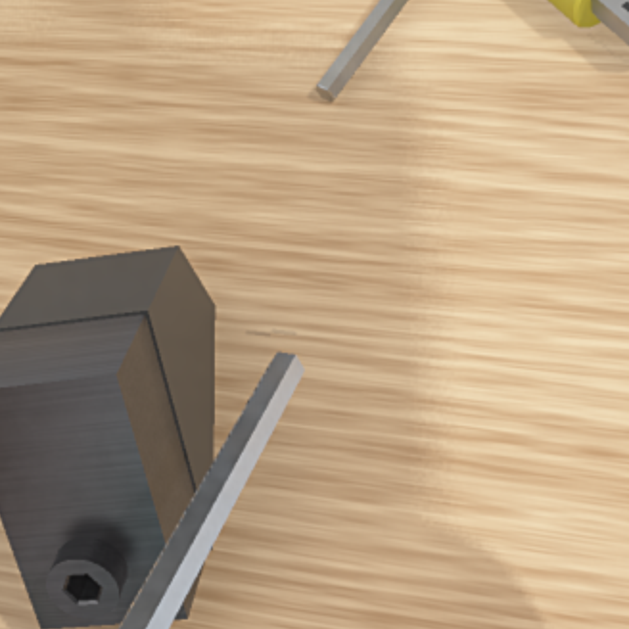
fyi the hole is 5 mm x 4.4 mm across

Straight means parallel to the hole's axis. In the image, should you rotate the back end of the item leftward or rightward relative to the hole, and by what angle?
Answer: Rightward, 8°
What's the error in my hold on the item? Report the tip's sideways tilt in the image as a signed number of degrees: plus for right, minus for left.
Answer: 8°
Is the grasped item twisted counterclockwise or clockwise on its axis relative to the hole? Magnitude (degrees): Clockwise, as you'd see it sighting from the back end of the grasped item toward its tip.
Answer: clockwise, 11°
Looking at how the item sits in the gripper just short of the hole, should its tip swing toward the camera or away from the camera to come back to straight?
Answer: Its tip should swing 6° away from the camera.
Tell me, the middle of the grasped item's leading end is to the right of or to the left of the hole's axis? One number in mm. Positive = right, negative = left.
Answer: 15
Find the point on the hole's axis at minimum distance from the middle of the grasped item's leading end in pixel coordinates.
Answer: (79,596)
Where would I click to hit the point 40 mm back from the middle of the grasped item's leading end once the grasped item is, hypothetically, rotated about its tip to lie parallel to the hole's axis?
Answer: (231,578)
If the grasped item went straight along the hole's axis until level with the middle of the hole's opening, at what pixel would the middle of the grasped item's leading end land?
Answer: (289,359)
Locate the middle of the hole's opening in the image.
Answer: (82,589)
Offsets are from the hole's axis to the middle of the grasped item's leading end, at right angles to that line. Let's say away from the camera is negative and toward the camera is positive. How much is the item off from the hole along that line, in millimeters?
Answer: +43 mm
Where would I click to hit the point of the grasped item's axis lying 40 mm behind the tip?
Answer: (164,590)
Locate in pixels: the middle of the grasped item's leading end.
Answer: (287,365)
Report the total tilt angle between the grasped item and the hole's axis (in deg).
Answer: 10°
